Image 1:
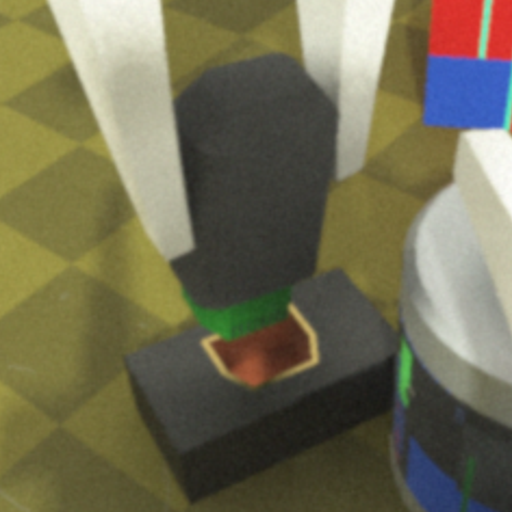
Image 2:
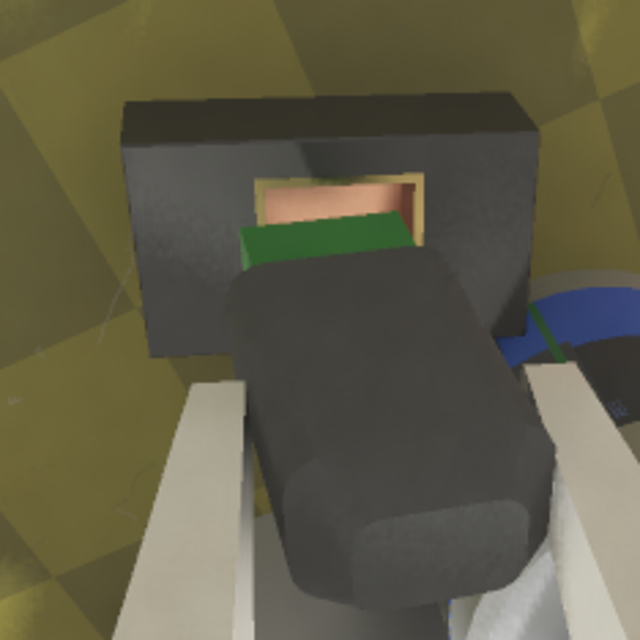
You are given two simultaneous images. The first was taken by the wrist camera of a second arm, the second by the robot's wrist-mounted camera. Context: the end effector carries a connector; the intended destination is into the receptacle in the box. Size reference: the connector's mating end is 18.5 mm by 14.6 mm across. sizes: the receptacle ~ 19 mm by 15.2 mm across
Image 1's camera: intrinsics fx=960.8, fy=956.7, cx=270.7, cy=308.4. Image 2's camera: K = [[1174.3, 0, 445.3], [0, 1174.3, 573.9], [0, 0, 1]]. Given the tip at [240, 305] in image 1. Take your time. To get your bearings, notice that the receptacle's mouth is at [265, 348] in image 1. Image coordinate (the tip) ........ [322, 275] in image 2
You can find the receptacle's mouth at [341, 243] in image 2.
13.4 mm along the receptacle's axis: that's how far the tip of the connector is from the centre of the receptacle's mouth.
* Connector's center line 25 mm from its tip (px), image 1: [247, 209]
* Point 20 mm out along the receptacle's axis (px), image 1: [259, 279]
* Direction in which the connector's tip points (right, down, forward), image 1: [-0.07, 0.67, 0.74]
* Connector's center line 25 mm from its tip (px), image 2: [370, 390]
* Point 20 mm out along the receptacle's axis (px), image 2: [361, 309]
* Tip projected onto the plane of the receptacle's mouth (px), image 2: [311, 233]
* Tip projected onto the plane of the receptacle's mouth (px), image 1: [245, 350]
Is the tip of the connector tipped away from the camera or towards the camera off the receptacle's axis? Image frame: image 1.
Away
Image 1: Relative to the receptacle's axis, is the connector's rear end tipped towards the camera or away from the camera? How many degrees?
2° towards
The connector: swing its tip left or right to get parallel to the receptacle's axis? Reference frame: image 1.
Right
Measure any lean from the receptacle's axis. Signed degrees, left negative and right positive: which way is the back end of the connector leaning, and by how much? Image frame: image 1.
+7°
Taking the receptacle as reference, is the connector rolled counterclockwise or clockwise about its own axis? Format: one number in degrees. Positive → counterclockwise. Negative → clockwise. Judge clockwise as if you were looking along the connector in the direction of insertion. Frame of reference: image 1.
+1
